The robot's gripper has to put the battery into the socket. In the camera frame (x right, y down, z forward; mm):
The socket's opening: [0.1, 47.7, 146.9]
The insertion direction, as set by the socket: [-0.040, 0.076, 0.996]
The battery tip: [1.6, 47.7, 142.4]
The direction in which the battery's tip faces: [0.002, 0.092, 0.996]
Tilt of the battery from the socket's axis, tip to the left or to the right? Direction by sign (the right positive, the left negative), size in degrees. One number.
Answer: 2

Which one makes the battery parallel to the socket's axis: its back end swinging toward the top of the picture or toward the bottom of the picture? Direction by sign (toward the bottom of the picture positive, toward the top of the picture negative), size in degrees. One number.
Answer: 1

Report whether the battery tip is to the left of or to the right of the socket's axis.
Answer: Right
